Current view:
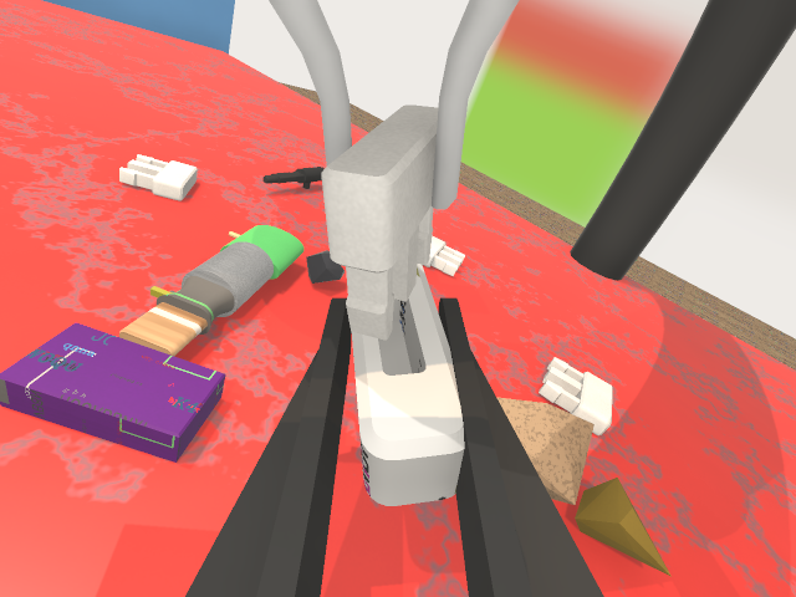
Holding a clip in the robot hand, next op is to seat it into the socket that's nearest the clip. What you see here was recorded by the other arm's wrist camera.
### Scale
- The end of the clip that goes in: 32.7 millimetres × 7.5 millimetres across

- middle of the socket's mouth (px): [394, 316]
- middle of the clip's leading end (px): [394, 290]
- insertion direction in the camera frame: [-0.01, 0.77, 0.64]
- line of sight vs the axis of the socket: 48°
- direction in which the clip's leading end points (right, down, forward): [-0.01, 0.76, 0.65]
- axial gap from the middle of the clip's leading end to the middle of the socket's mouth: 7 mm
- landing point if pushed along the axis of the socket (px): [394, 316]
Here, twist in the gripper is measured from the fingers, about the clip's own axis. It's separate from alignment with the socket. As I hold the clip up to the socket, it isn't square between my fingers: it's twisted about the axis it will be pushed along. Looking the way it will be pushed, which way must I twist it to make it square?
Counterclockwise
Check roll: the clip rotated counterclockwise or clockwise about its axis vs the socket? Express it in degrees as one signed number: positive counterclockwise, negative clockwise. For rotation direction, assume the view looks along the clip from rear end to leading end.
-27
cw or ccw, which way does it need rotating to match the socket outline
ccw
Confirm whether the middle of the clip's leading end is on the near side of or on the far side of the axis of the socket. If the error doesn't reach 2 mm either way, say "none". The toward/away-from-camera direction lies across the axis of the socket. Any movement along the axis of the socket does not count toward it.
none
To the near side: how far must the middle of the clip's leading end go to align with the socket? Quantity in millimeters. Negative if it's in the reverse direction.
0
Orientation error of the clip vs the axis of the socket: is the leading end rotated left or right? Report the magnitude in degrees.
0°
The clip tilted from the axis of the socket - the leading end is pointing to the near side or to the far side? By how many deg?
0°
